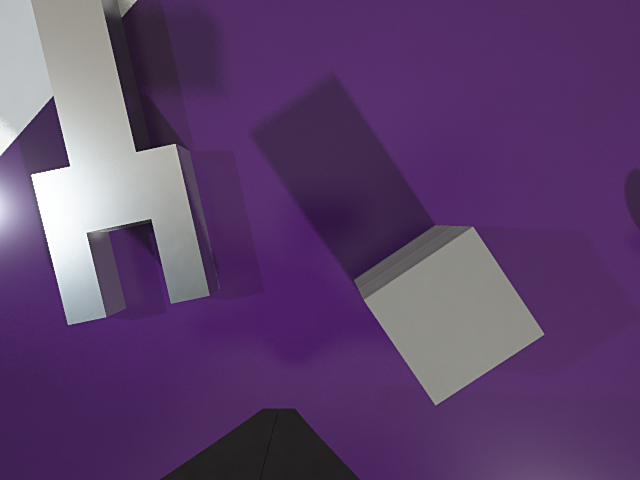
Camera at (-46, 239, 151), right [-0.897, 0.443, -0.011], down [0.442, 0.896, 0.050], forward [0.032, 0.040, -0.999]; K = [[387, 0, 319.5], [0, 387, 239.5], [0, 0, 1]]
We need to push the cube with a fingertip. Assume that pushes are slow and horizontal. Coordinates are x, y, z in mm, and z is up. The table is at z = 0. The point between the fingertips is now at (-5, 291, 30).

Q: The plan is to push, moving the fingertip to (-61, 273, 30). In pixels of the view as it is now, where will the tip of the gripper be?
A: (412, 295)

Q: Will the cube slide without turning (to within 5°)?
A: No
